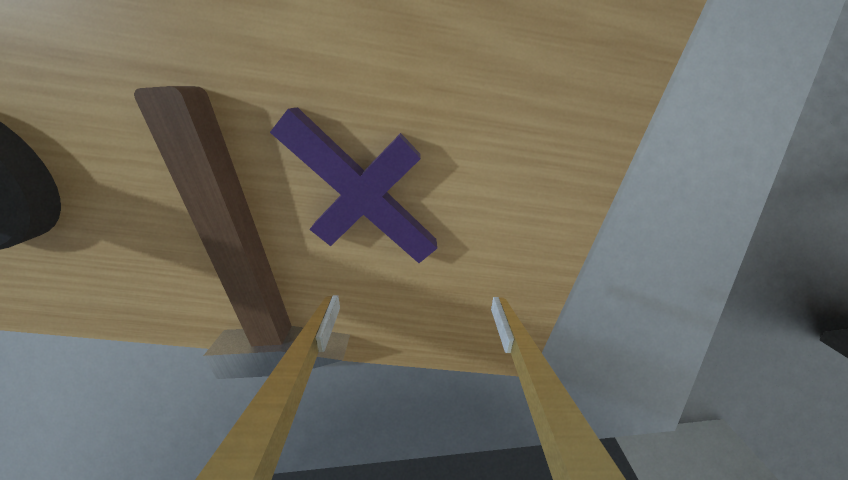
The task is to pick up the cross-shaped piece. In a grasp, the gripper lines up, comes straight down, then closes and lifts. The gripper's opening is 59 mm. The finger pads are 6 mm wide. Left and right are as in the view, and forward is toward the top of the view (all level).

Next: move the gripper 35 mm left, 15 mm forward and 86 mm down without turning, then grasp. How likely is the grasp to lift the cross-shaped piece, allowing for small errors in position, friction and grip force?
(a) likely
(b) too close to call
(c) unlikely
a
